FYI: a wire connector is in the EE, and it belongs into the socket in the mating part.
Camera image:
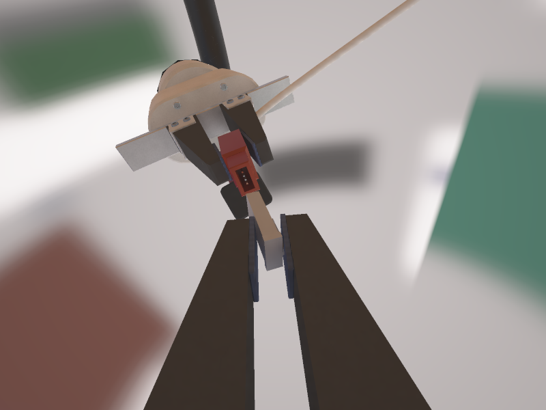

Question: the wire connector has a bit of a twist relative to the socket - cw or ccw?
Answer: cw
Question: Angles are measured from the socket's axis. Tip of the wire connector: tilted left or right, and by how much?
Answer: Left by 2°
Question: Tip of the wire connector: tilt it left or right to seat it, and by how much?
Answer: Right by 2°
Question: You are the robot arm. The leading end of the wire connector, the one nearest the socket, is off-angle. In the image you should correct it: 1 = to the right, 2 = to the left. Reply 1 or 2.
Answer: 1
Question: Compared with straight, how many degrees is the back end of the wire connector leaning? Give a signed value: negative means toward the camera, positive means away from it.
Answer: +3°
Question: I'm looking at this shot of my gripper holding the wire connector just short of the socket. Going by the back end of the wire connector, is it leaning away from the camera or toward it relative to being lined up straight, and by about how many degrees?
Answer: Away from the camera, 3°
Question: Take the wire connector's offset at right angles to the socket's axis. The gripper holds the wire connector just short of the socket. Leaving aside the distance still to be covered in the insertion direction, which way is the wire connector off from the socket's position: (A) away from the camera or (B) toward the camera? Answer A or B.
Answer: B
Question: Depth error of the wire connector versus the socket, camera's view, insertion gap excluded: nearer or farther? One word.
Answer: nearer
